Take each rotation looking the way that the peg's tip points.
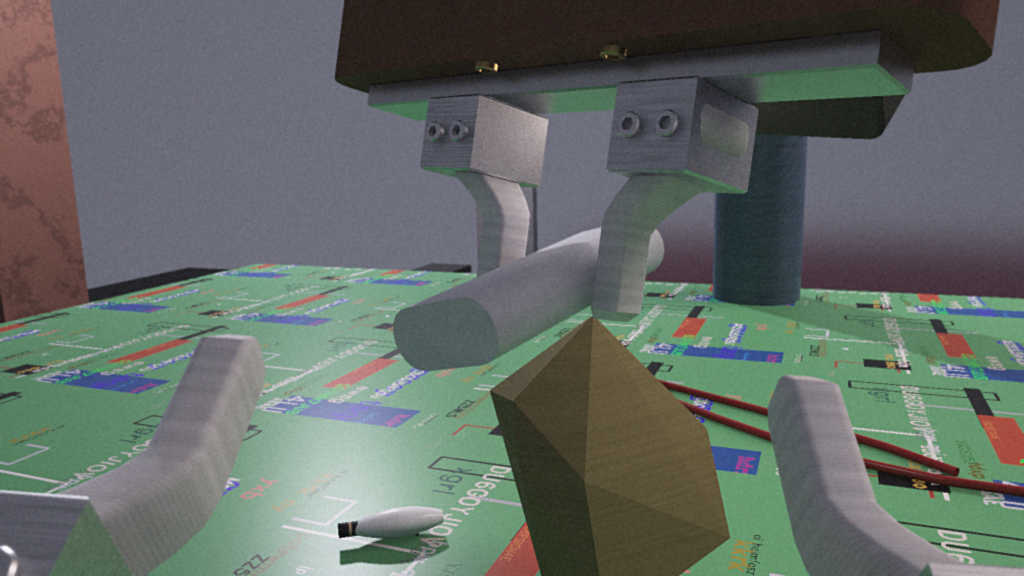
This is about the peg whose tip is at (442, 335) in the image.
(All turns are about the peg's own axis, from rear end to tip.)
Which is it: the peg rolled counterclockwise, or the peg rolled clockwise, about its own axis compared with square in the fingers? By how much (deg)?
13.6° clockwise
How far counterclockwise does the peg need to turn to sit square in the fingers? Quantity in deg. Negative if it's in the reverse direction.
13.6
